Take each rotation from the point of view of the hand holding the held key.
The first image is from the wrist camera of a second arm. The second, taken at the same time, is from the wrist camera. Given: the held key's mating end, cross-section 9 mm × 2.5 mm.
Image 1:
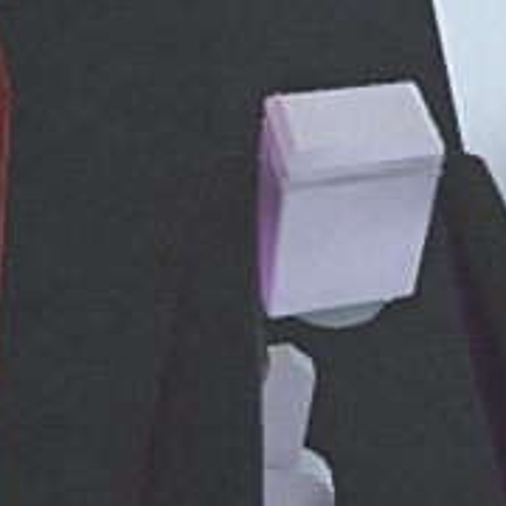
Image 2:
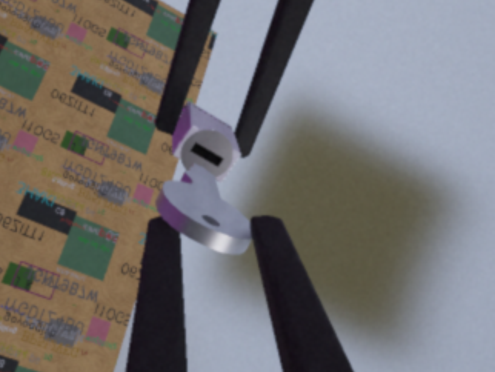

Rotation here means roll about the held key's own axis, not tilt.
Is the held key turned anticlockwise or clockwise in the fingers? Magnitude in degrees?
25.0° clockwise
